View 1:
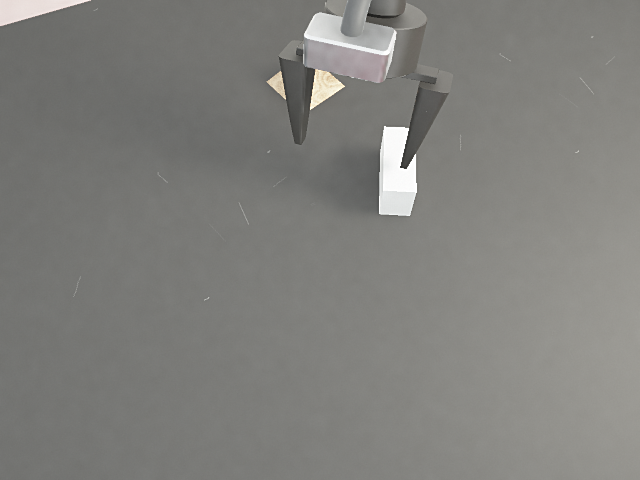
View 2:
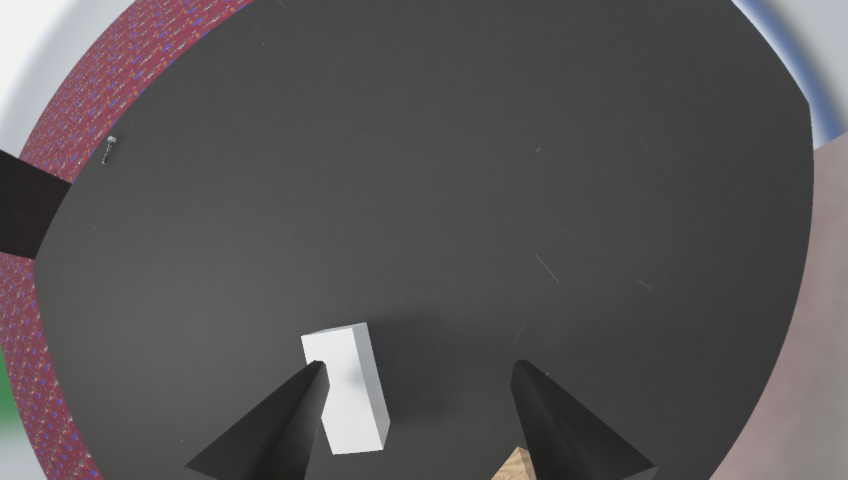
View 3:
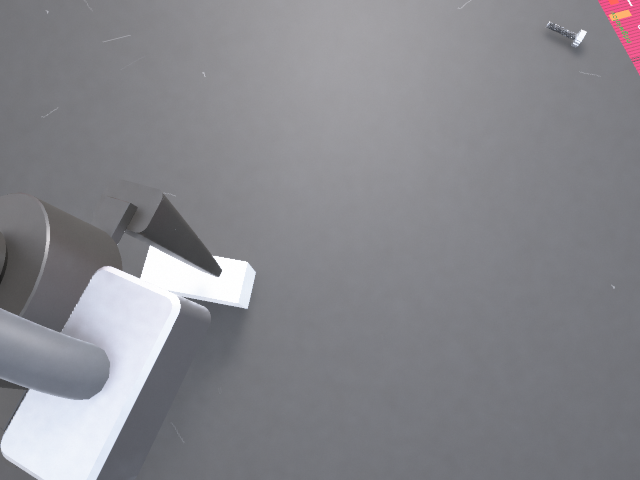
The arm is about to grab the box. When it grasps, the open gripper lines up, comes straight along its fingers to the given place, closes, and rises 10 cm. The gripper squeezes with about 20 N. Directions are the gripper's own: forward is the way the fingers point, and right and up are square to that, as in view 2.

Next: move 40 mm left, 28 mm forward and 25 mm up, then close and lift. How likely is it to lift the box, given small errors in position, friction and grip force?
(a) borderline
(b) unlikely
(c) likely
b
